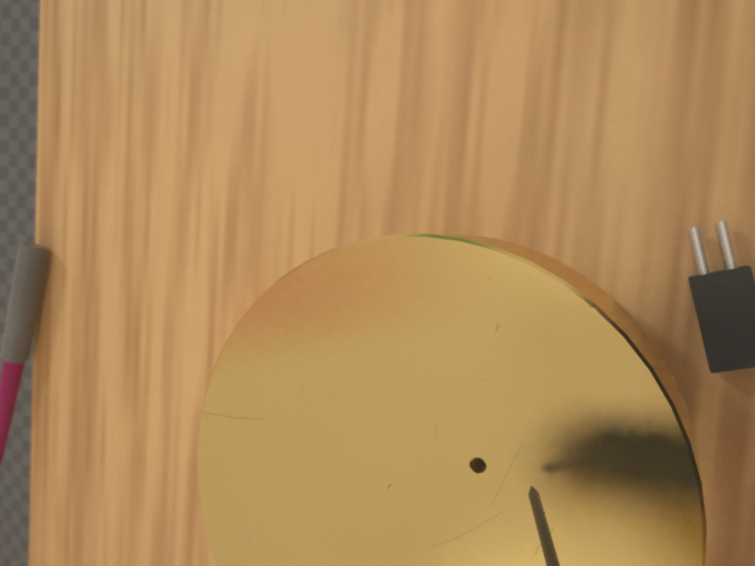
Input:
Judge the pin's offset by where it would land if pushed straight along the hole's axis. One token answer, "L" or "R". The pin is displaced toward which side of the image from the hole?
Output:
R

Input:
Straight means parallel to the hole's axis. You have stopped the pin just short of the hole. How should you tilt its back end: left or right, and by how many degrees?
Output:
Left, 18°

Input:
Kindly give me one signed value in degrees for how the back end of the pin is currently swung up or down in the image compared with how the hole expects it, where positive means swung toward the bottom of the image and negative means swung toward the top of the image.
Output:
+9°

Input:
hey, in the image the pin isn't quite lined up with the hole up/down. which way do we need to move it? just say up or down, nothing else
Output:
up

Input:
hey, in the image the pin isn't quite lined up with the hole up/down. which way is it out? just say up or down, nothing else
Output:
down
